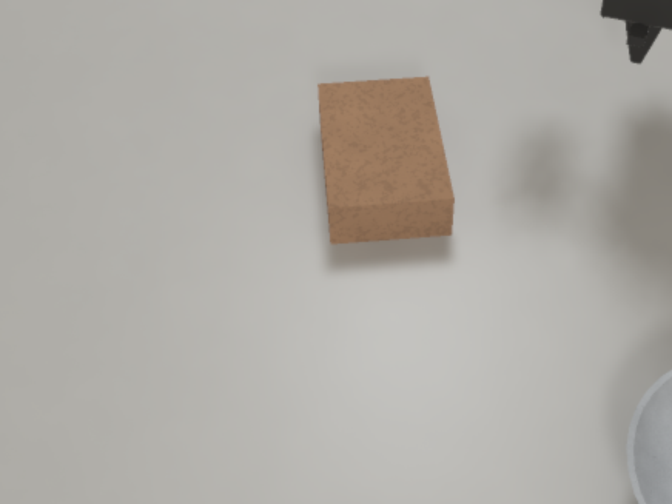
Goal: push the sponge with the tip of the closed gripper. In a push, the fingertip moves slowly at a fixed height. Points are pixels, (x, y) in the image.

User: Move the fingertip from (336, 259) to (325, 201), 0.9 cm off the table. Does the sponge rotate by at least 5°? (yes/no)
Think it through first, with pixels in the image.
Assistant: In the image, it goes mostly up.
The center of mass is at (382, 156). Projected to the push's height, it's at (382, 163).
The push's line passes left of the center of mass.
Pushing up, left of the center of mass, turns it clockwise.
Answer: yes
